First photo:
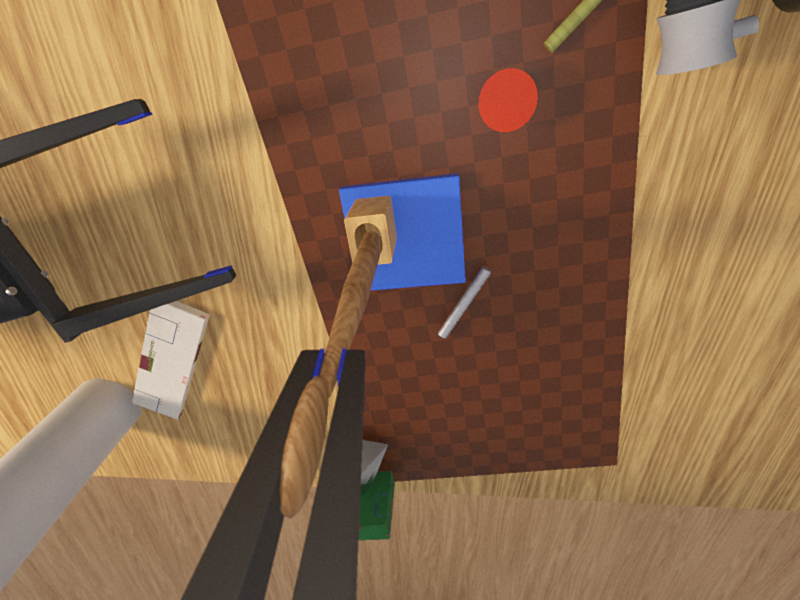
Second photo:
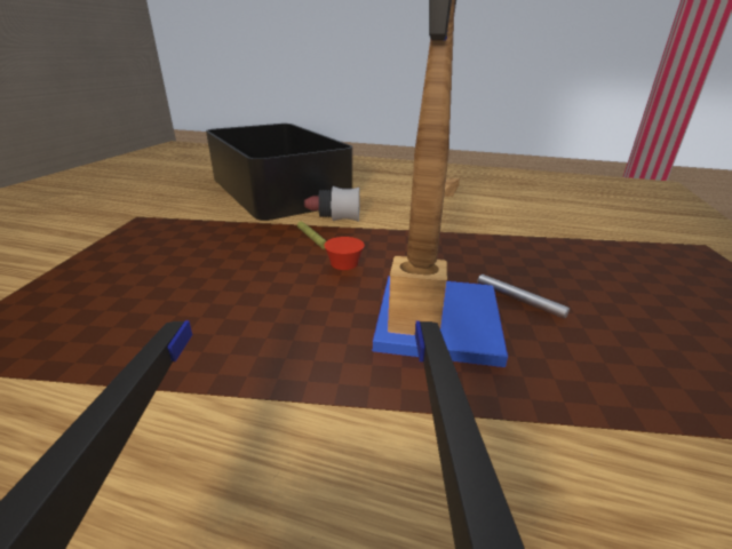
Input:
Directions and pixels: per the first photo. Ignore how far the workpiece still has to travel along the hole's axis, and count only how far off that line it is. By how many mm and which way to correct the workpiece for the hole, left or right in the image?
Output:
2 mm left
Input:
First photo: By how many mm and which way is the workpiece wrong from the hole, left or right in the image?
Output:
2 mm right
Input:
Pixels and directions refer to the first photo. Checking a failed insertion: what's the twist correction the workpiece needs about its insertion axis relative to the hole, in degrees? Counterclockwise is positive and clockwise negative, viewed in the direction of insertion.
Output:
7°
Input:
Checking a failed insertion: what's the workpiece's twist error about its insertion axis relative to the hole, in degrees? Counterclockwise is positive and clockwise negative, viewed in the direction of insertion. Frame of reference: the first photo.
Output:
-7°
